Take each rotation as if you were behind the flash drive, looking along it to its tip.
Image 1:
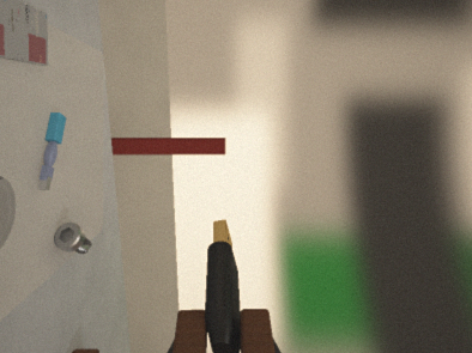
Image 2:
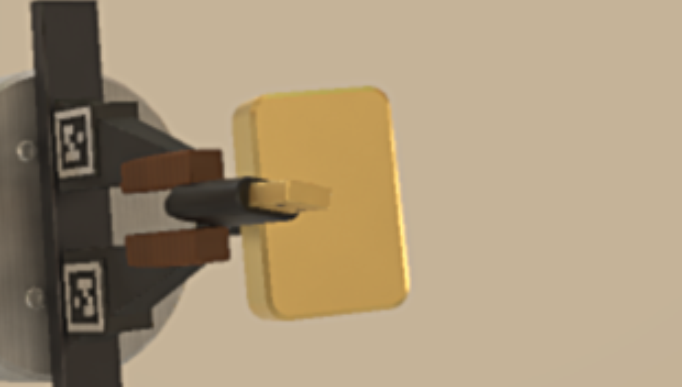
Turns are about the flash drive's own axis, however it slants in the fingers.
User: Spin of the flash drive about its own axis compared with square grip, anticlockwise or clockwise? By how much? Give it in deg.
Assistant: 11 deg anticlockwise

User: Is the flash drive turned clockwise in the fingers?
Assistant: no

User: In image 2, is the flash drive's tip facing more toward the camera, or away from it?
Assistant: toward
